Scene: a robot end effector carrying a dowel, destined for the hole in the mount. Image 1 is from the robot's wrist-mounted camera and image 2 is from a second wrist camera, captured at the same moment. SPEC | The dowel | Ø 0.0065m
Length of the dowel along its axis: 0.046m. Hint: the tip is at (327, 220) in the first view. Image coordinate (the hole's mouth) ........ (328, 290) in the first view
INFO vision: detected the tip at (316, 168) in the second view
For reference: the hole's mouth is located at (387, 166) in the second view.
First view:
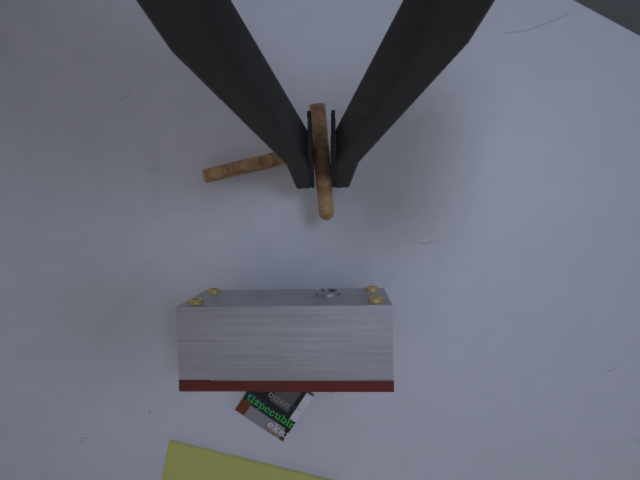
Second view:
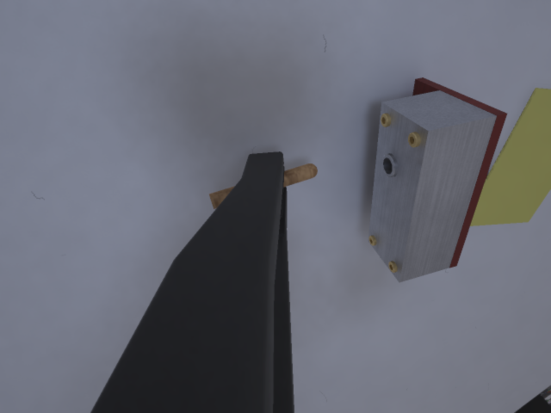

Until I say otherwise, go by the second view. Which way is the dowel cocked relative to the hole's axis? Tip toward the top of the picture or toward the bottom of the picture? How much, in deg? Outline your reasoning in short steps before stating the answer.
Tip at (316, 168)
30 mm back along its center line: (249, 189)
If it were straight, that would be at (248, 184)
The difference has a component of 5.4 px toward the bottom of the picture
At about 2.43 px/mm, that's 5.4 / 2.43 = 2.2 mm
Its rear end leans asin(2.2 / 30) = 4° that way, so its tip points toward the top of the picture
So: 4 degrees up

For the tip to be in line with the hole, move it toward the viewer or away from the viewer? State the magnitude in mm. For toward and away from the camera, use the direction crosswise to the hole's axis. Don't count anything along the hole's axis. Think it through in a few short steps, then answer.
The second view: tip at (316, 168), hole at (387, 166)
The first view: tip at (327, 220), hole at (328, 290)
Let g be the gap along the axis, d the offset away from the second view's camera, and s the offset downward in the second view
s ≈ -5.5 mm
In the second view it looks 28.1 mm out along the axis: 0.88 g + 0.48 d + 0.01 s = 28.1
In the first view it looks 0.3 mm across the axis (right is positive): -0.52 d - 0.86 s = 0.3
Solving: g = 27.3 mm, d = 8.5 mm
So: 8.5 mm toward

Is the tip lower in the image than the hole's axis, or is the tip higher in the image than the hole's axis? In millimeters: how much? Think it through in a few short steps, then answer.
Tip at (316, 168), hole at (387, 166)
Gap along the axis ≈ 27.4 mm
Pushed straight in, it lands at (375, 155)
Its miss has a component of 12.9 px toward the top of the picture
Scale that way ≈ 2.34 px/mm
Offset = 12.9 / 2.34 = 5.5 mm
So: 5.5 mm higher

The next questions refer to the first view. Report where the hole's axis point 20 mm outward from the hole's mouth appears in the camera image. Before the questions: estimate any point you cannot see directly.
(326, 239)

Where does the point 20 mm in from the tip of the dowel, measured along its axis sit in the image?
(322, 171)

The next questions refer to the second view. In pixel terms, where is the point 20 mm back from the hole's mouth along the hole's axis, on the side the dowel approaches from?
(343, 176)

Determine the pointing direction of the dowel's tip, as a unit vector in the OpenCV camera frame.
[0.94, -0.30, 0.16]

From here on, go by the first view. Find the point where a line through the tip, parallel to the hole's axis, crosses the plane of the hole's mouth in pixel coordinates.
(328, 285)
